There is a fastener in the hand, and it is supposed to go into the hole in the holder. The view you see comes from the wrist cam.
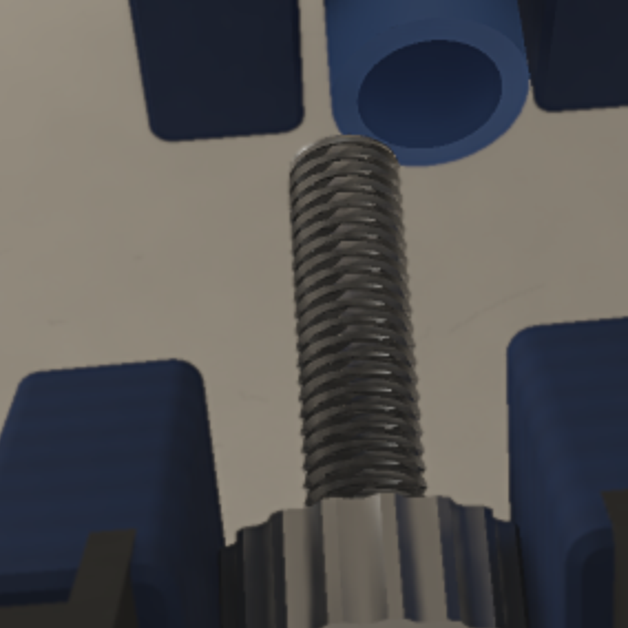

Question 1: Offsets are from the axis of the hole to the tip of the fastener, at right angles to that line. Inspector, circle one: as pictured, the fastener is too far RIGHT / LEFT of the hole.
Left
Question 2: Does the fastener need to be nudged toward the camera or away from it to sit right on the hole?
Toward it
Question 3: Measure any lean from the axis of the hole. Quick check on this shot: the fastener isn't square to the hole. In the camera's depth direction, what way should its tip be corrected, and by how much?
Away from the camera, 7°
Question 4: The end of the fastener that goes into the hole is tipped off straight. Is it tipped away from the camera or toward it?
toward
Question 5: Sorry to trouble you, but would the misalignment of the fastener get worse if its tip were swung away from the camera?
No
